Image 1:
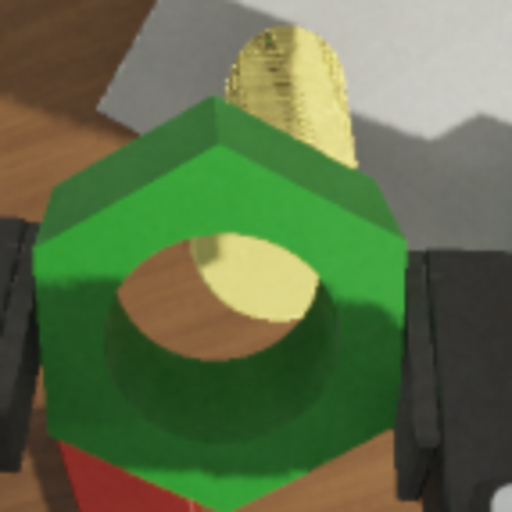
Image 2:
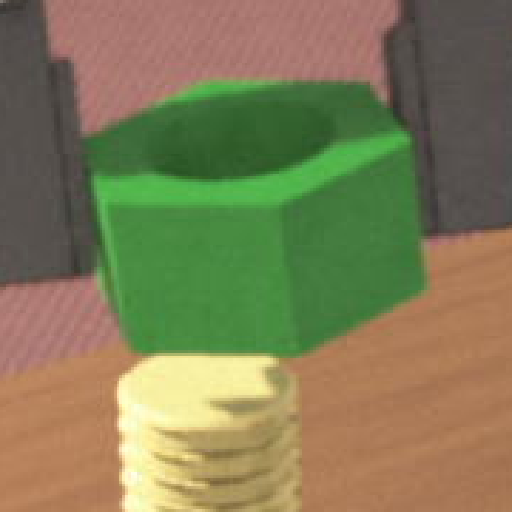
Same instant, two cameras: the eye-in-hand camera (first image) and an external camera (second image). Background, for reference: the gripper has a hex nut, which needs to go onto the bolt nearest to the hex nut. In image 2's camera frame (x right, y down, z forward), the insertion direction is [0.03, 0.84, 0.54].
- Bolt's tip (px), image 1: (277, 243)
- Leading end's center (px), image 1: (216, 269)
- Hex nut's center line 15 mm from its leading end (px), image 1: (221, 334)
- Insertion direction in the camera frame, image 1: [0.03, -0.15, 0.99]
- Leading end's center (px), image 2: (260, 290)
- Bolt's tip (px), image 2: (207, 382)
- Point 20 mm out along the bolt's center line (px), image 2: (201, 209)
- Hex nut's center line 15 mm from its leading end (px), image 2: (242, 158)
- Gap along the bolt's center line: 11 mm
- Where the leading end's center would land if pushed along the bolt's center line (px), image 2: (263, 381)
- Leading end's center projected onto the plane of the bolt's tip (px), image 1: (223, 232)
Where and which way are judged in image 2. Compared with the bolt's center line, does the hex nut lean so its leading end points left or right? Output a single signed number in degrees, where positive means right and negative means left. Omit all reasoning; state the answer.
+6
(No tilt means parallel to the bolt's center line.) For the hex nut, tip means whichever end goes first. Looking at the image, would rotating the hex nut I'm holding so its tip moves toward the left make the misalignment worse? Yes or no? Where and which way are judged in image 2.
No
